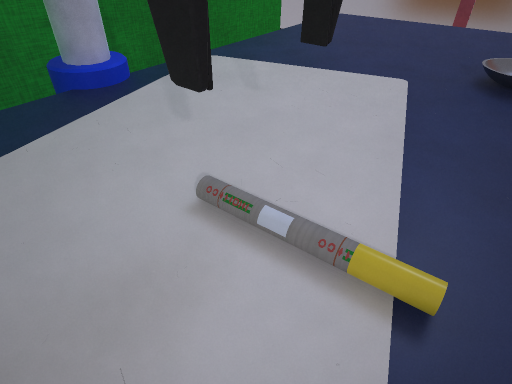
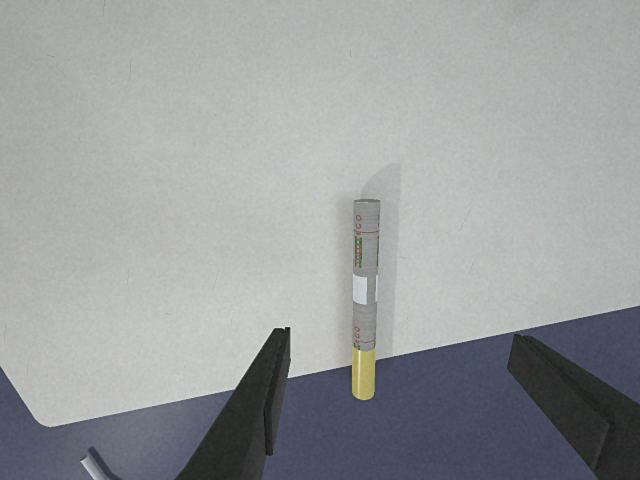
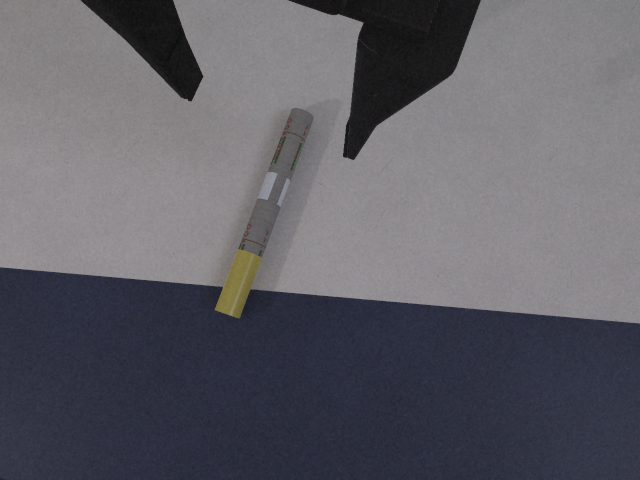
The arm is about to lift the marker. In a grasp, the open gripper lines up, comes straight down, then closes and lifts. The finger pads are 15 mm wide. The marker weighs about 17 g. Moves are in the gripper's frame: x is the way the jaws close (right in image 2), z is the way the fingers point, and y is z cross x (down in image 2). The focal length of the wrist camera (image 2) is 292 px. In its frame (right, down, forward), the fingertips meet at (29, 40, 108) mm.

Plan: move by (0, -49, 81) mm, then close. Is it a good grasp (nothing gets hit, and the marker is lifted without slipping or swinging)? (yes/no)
no

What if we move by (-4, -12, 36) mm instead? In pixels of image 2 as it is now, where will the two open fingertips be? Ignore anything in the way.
(292, 276) and (461, 280)
